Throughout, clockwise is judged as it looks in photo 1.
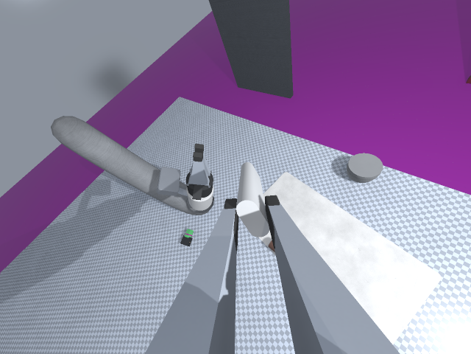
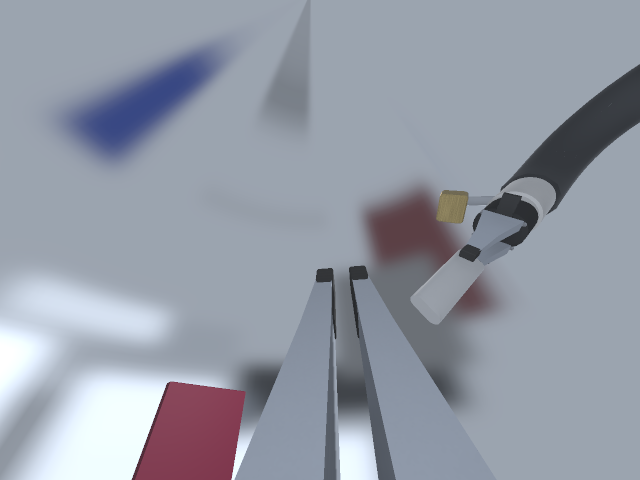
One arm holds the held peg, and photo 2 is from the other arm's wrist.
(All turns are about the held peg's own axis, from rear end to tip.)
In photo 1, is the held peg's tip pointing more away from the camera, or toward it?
away
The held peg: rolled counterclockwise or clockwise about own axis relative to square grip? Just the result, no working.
counterclockwise
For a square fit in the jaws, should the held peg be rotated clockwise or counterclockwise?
clockwise
